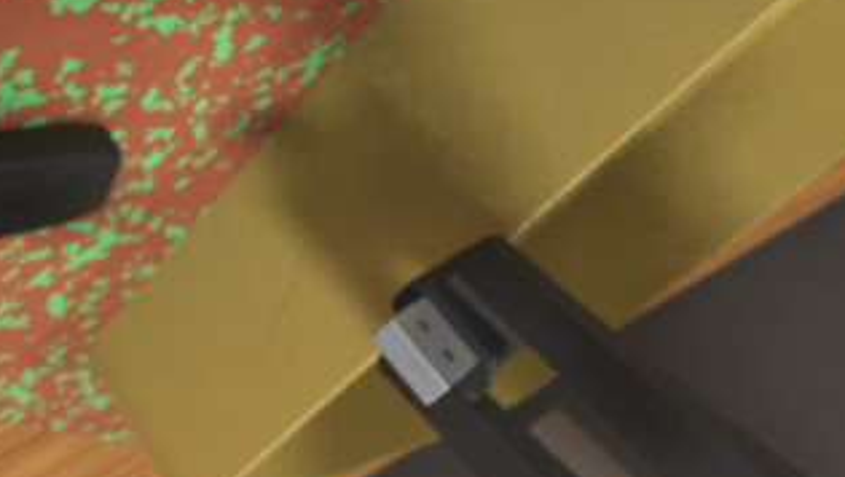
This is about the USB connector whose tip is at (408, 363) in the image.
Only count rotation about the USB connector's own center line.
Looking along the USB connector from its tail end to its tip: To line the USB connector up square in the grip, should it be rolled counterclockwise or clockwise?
Clockwise
